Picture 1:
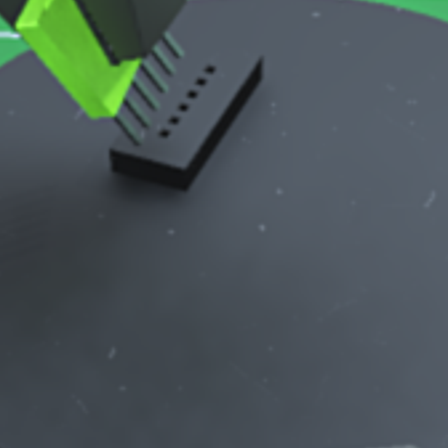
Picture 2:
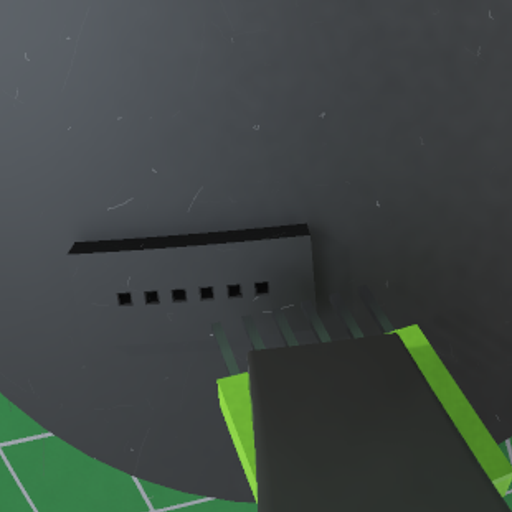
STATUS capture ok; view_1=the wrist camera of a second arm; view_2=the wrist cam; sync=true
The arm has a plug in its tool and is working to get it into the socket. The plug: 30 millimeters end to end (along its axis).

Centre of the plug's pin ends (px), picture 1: [160, 98]
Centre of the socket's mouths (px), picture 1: [187, 100]
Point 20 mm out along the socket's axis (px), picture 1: [181, 0]
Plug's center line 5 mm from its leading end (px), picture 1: [143, 78]
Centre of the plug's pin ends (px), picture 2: [290, 307]
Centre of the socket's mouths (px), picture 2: [193, 294]
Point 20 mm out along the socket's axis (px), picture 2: [182, 369]
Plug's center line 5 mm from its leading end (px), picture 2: [306, 338]
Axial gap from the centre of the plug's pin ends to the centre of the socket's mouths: 9.7 mm
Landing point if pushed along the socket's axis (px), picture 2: [285, 276]
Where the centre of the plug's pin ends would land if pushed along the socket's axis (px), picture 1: [163, 146]
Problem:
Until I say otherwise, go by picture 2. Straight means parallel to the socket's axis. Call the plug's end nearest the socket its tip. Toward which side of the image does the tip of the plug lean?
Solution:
Left
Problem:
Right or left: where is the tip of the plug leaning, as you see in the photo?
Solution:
left
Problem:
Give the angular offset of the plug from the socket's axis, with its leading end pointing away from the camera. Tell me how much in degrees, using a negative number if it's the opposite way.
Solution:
-22
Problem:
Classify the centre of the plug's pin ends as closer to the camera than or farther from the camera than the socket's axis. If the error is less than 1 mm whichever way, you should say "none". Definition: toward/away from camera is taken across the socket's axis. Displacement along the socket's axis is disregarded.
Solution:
Closer
